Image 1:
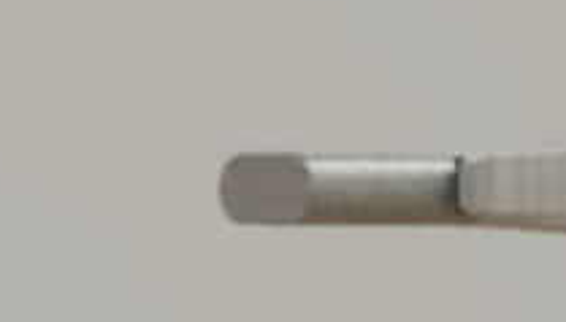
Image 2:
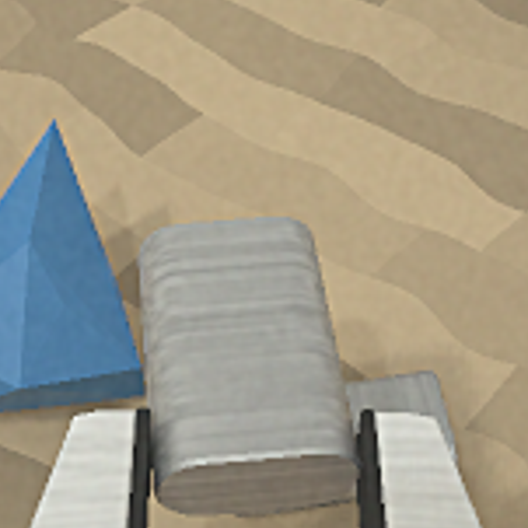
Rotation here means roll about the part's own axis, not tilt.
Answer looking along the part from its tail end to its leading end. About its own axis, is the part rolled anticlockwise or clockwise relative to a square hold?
anticlockwise

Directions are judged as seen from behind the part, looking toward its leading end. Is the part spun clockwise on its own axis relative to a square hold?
no

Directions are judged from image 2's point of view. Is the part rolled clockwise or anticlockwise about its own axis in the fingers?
anticlockwise
